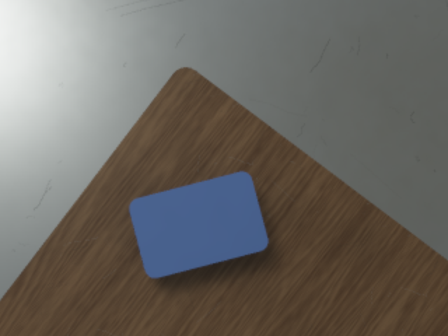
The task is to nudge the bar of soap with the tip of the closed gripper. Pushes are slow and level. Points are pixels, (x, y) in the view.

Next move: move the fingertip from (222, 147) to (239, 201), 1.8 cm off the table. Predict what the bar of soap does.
It slides, and turns clockwise by about 25° (seen from above).
